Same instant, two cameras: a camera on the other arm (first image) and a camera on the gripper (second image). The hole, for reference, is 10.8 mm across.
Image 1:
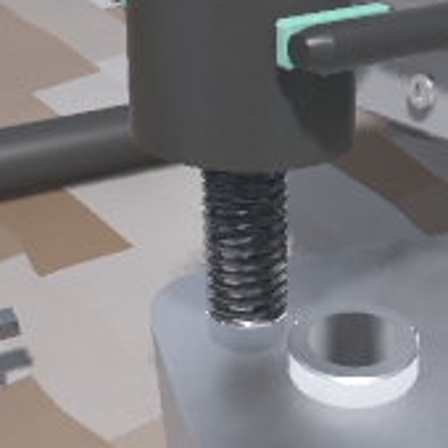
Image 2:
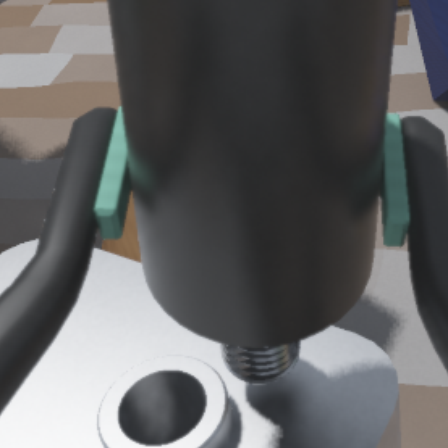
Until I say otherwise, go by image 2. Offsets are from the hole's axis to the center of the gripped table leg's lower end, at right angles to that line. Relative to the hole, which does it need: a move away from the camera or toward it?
toward

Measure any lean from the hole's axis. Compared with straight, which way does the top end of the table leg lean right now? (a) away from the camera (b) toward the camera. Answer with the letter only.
b

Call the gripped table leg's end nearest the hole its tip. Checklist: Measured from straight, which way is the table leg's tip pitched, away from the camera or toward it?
The tip is pitched 9.7° away from the camera.

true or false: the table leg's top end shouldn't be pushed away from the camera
false

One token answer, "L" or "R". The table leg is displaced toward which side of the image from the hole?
R

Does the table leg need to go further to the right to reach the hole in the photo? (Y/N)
N

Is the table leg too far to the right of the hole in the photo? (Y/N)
Y

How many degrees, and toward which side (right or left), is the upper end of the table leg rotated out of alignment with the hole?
4.2° to the right

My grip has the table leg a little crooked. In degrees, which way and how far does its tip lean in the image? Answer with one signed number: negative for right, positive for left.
4.2°

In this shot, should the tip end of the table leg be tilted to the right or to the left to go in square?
It should be tilted to the right.
